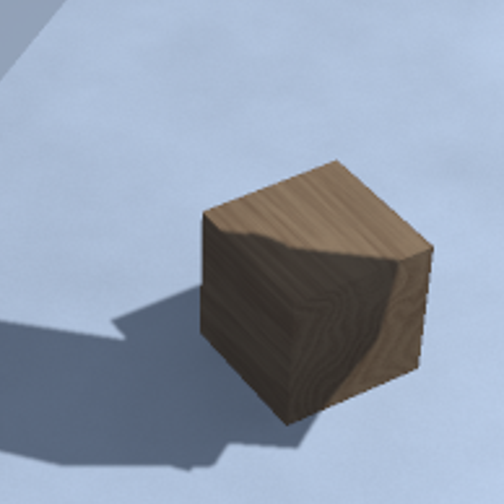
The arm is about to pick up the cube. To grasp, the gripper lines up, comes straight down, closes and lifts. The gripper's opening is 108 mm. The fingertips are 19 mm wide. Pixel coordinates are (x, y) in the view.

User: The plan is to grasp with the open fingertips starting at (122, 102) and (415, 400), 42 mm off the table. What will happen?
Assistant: The fingers miss it, and close on air.
